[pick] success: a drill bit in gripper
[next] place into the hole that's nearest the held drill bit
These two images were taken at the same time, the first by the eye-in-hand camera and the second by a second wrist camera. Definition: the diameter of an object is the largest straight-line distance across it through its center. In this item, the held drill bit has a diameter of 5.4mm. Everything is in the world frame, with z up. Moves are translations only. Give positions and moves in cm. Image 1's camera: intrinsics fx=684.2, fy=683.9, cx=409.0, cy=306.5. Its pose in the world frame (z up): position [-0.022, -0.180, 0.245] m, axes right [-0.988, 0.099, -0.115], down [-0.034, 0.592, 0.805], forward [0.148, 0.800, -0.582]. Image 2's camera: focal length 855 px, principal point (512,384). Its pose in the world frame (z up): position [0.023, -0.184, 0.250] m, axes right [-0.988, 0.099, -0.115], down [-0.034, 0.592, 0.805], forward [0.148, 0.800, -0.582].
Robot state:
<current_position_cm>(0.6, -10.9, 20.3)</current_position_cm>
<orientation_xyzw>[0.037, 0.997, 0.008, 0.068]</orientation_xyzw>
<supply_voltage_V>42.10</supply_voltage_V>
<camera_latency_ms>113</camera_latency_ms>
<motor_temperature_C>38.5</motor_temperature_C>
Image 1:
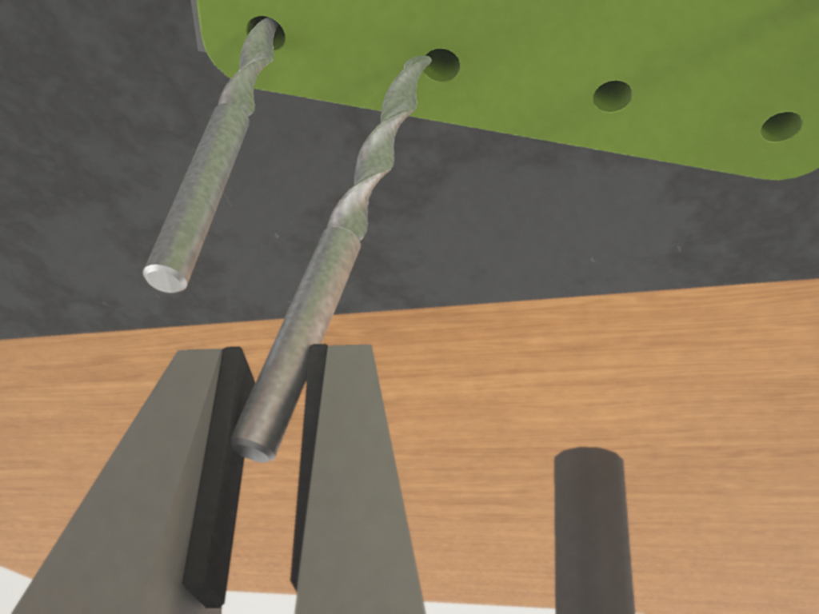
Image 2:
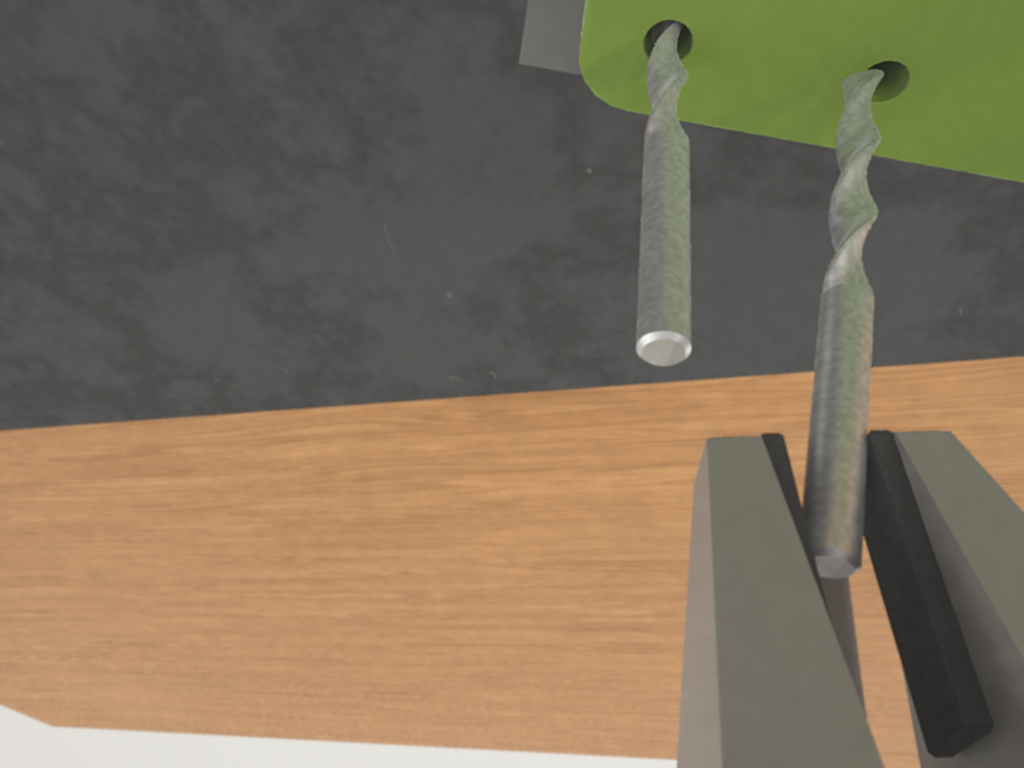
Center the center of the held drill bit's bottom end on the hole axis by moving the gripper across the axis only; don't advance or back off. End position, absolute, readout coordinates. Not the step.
(0.2, -10.7, 20.3)
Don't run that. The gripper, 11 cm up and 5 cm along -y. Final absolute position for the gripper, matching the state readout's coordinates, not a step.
(0.6, -15.9, 31.3)
